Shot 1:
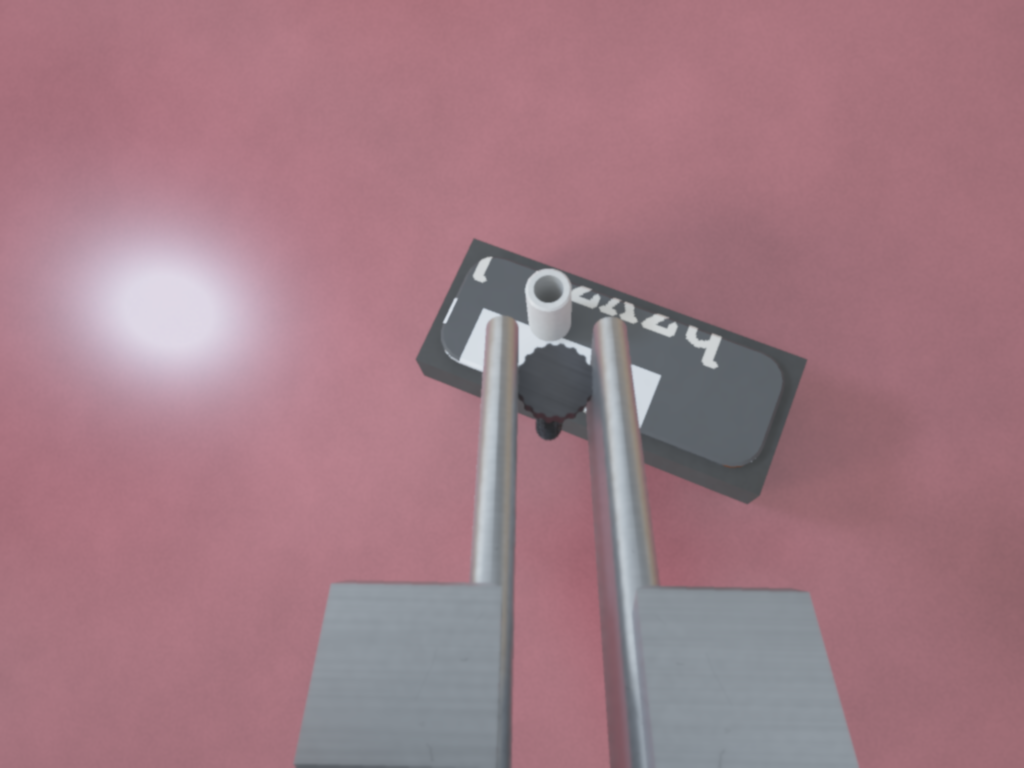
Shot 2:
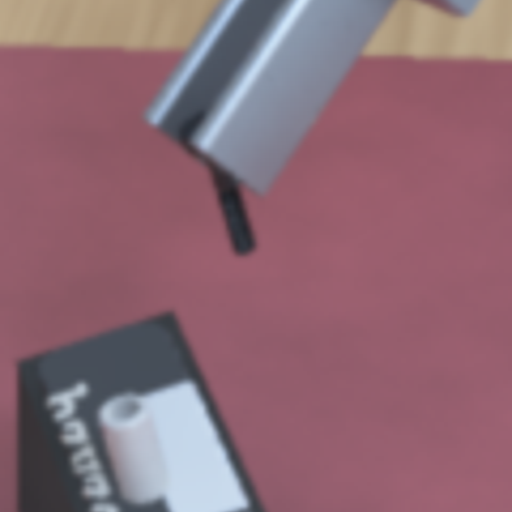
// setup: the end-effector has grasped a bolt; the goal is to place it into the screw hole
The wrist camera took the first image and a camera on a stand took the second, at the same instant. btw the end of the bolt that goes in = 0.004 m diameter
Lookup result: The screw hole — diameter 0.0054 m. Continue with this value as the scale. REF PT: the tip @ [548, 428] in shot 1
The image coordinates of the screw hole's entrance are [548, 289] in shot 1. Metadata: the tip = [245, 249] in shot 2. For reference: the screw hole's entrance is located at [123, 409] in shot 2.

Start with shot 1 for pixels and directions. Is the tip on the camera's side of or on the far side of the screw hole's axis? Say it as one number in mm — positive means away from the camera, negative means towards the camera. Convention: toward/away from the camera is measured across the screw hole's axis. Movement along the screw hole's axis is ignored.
-28.9

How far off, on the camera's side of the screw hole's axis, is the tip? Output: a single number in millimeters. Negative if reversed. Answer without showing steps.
28.9

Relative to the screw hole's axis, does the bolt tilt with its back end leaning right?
Yes
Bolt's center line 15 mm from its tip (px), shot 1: [552, 400]
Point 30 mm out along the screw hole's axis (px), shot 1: [545, 203]
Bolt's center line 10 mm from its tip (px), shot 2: [230, 197]
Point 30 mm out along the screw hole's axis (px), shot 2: [80, 259]
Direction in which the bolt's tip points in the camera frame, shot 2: [0.30, 0.83, 0.47]
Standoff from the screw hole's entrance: 14.4 mm
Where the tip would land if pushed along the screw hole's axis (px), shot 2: [264, 320]
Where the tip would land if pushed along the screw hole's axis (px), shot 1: [549, 449]
